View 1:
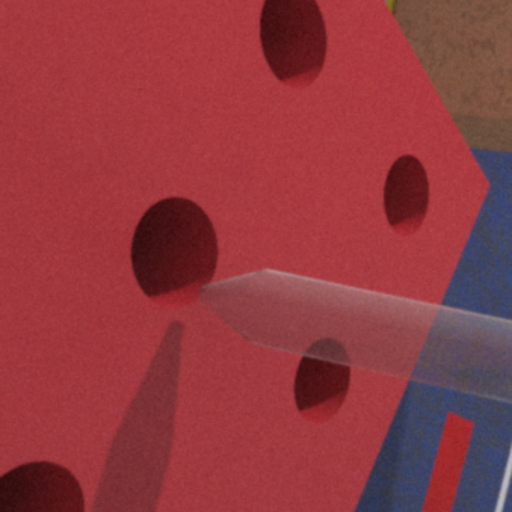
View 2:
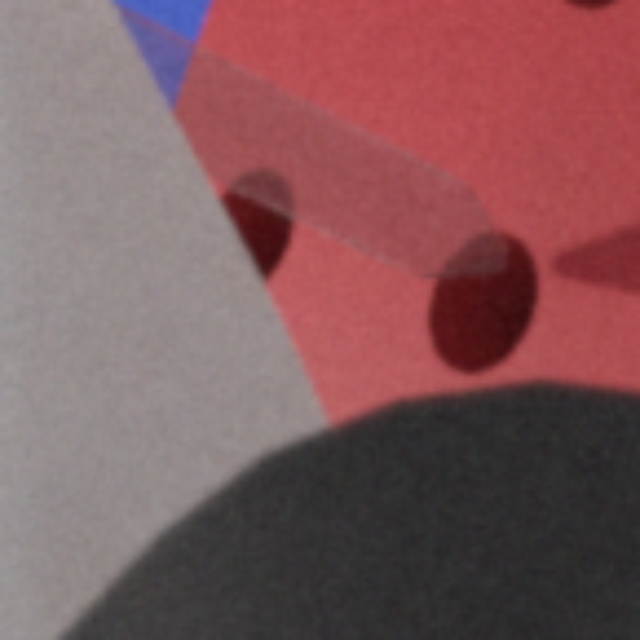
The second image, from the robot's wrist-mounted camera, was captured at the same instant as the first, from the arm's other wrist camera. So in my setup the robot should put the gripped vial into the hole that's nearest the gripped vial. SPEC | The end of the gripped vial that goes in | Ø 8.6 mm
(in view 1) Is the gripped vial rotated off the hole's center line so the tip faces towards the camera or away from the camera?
towards
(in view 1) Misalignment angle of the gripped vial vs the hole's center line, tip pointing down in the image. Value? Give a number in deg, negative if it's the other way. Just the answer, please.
-2
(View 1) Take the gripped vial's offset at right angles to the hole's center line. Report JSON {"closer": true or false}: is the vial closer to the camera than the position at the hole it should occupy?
{"closer": false}
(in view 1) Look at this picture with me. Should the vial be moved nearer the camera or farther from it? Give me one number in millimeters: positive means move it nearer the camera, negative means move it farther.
+2.2 mm
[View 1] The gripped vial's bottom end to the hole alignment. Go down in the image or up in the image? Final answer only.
up
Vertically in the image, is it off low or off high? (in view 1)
Low
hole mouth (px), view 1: (176, 252)
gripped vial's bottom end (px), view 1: (205, 294)
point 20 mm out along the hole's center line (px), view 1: (330, 277)
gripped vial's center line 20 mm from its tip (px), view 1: (359, 328)
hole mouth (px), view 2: (482, 302)
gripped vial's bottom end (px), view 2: (498, 258)
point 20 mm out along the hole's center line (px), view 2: (312, 236)
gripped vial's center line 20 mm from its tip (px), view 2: (335, 177)
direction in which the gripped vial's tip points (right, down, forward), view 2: [0.72, 0.35, 0.60]
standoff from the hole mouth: 2.5 mm
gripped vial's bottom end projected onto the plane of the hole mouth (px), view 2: (519, 266)
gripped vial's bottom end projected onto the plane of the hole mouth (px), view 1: (186, 291)
